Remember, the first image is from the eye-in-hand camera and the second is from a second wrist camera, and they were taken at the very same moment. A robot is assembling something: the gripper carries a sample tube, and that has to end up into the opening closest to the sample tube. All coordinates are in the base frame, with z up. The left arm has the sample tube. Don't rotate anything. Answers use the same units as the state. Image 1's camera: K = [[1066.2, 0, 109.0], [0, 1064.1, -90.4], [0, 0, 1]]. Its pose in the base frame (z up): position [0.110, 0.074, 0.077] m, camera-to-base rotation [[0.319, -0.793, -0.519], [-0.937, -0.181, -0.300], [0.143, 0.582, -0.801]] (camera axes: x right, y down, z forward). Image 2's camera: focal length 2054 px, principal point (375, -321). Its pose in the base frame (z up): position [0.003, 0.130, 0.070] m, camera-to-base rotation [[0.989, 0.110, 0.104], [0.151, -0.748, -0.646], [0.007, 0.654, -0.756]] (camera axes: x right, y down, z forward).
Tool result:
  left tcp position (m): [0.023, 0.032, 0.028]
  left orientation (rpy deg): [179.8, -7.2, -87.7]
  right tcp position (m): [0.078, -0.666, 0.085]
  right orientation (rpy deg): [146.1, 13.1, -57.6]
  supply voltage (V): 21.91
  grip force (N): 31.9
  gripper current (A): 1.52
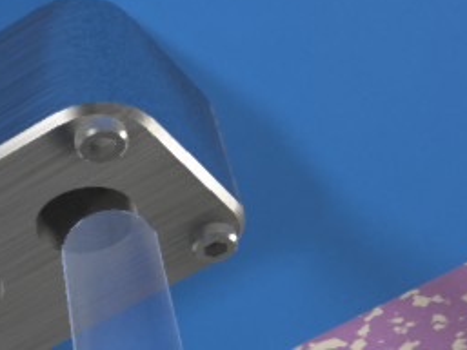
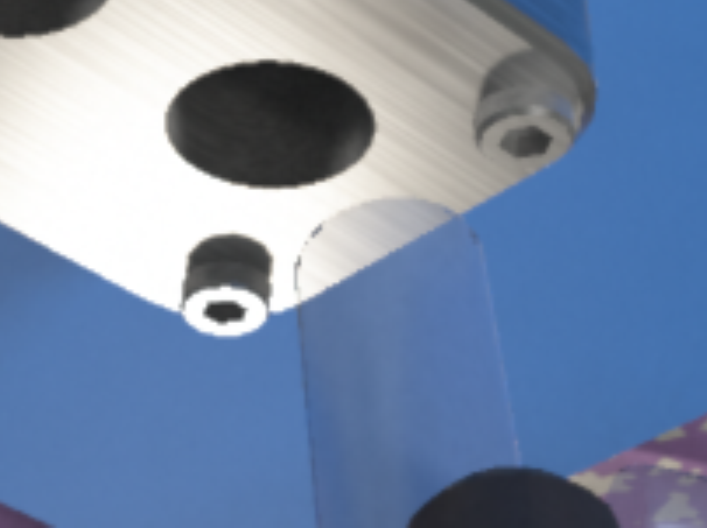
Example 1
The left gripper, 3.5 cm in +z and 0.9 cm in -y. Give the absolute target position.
[0.023, 0.023, 0.063]

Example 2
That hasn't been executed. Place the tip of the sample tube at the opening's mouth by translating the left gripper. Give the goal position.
[0.016, 0.031, 0.020]

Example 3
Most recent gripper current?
1.52 A
